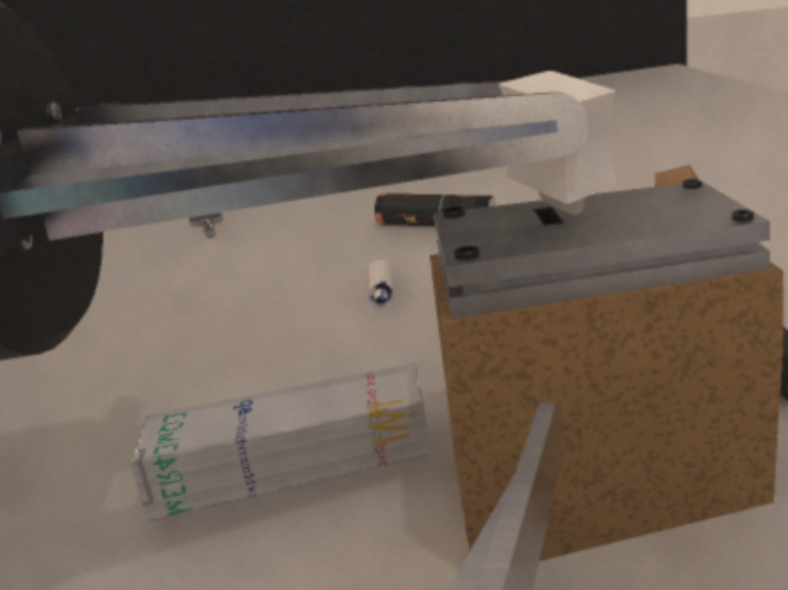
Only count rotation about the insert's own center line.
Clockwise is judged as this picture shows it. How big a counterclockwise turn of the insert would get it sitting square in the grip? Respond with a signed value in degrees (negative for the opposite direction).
-29
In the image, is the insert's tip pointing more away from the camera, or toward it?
away
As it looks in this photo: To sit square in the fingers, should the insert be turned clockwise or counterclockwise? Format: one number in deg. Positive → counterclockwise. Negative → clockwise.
-29
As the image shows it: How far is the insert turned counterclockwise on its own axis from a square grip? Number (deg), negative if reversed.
29
